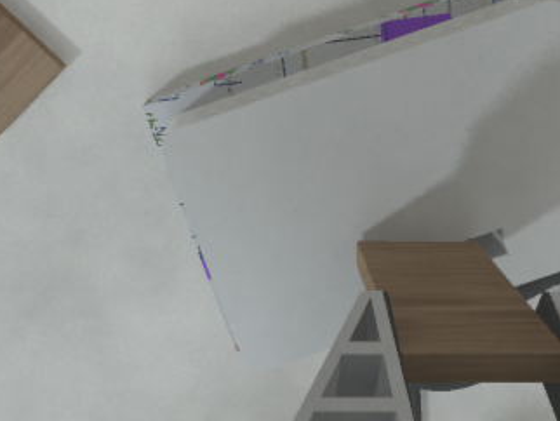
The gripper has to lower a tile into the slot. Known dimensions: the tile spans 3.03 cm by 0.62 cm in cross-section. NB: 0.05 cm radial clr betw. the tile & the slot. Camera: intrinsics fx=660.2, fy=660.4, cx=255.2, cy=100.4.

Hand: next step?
Roll the tile 19.5 degrees anticlockwise, as seen from its back end. Shift the tile 8.7 mm to the right and 3.3 mm toward the bottom of the picture. Then slide it straight in.

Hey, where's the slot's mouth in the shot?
[447, 260]

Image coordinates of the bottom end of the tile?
[416, 252]

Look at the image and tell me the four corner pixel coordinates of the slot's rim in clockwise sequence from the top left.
[385, 268], [501, 229], [508, 253], [393, 292]

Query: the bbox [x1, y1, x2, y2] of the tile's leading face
[355, 240, 476, 263]

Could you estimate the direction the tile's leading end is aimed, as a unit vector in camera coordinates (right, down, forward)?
[-0.01, -0.20, 0.98]

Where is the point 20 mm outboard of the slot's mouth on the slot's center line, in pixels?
[474, 296]

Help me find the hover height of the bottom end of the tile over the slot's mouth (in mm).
2.2 mm

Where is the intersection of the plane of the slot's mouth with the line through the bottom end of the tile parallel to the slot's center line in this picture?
[413, 249]
